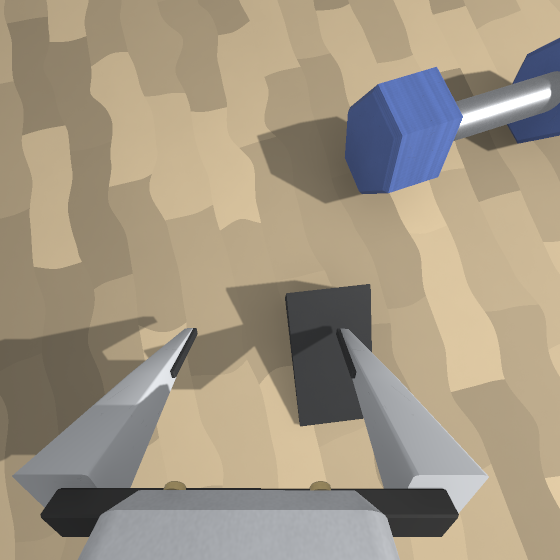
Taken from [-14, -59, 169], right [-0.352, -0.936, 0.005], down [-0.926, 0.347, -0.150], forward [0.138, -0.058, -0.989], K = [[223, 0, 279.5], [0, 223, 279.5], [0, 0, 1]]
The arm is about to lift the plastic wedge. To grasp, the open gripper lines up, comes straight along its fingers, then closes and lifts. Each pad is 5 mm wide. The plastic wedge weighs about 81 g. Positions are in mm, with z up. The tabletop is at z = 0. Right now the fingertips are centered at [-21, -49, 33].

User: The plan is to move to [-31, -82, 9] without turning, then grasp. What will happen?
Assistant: It's held firmly, and lifts cleanly.

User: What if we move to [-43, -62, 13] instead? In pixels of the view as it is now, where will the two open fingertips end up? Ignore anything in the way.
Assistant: [237, 352] and [359, 353]

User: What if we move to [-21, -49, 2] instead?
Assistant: [212, 327] and [325, 327]

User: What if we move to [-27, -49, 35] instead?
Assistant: [199, 341] and [341, 342]

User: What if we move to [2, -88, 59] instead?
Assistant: [238, 263] and [402, 264]

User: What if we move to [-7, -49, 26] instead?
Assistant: [194, 309] and [325, 309]
